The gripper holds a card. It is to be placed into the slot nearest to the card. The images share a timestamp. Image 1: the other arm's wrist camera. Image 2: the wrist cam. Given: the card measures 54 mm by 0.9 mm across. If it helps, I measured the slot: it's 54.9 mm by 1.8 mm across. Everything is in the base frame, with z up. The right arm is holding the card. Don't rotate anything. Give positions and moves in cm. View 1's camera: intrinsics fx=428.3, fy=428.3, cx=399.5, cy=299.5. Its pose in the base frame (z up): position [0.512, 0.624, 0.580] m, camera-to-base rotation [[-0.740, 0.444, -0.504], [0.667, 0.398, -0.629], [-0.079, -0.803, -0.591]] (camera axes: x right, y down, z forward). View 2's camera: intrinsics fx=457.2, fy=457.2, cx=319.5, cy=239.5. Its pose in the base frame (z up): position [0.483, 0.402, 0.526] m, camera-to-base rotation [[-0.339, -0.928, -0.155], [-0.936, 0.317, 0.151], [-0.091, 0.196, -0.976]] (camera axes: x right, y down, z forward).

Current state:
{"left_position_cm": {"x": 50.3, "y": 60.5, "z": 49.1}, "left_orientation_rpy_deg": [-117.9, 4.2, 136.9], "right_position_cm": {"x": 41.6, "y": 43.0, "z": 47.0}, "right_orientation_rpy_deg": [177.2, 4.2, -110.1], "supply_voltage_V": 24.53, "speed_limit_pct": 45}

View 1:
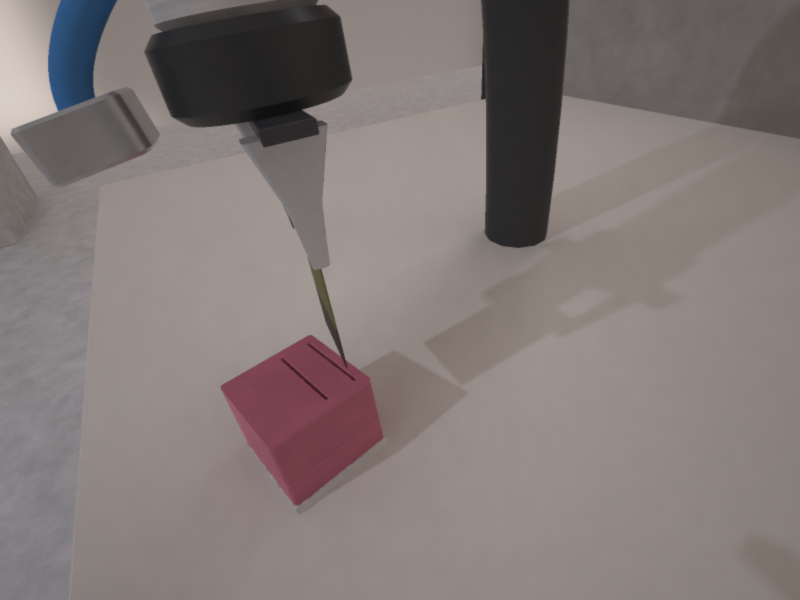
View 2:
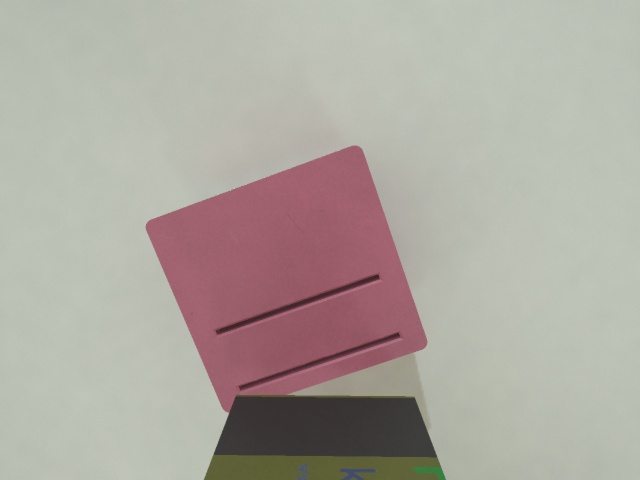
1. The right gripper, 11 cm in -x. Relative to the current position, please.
{"x": -11.0, "y": 0.0, "z": 0.0}
